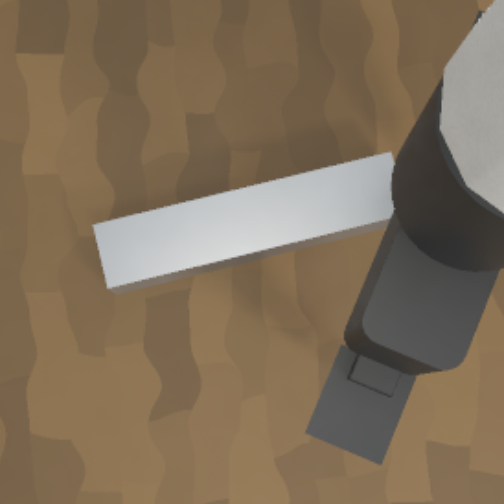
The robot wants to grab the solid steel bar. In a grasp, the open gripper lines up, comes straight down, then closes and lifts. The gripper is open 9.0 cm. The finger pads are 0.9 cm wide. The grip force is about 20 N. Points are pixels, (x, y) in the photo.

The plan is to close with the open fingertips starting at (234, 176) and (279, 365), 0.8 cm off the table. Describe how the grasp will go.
It's held firmly, and lifts cleanly.
